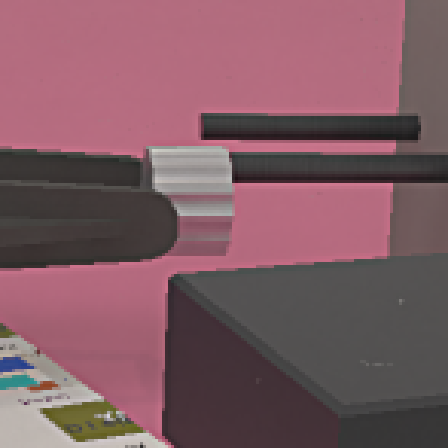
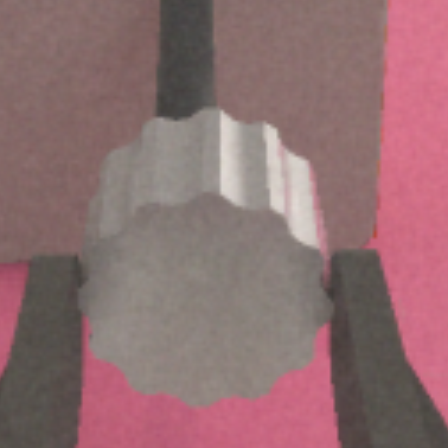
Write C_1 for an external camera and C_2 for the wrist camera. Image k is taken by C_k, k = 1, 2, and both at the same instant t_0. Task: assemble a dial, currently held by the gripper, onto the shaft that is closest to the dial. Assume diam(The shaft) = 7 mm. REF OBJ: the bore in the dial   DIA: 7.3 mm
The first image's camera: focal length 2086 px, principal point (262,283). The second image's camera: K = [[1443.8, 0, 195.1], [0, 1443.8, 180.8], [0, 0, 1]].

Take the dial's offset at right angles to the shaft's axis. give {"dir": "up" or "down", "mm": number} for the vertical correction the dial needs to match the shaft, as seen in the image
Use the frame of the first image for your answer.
{"dir": "up", "mm": 7.8}

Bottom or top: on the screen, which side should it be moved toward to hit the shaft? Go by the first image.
top
